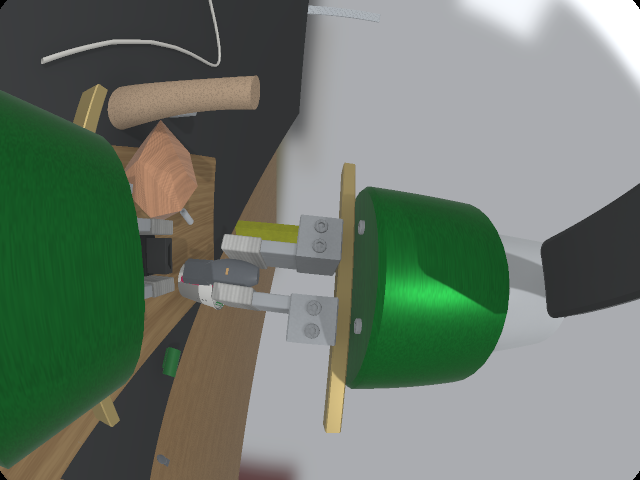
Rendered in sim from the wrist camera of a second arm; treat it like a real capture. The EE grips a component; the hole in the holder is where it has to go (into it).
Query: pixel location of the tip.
(184, 269)

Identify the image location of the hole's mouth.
(169, 256)

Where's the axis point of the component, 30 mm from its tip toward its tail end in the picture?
(246, 275)

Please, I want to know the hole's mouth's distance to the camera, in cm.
11.8 cm

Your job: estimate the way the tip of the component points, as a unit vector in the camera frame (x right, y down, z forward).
[-1.00, -0.04, 0.00]

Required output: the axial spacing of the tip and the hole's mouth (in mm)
8 mm

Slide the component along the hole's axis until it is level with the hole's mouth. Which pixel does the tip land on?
(170, 269)

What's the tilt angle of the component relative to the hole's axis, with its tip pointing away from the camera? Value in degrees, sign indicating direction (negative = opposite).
2

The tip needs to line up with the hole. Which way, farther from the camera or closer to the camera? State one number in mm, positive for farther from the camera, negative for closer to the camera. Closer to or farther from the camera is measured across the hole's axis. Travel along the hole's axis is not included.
-1

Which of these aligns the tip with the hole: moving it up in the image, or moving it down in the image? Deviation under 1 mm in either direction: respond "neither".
Up

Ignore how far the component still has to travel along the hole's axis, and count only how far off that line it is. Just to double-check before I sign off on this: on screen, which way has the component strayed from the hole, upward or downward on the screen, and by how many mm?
Downward, 6 mm

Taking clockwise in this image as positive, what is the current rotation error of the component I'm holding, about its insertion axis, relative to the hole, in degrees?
+24°

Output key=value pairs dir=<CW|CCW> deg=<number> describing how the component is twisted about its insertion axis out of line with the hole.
dir=CW deg=24

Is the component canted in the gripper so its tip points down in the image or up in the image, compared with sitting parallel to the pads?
Down

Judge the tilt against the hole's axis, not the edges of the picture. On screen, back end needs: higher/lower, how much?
Higher, 2°

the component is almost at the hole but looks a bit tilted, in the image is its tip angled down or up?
its tip is angled up.
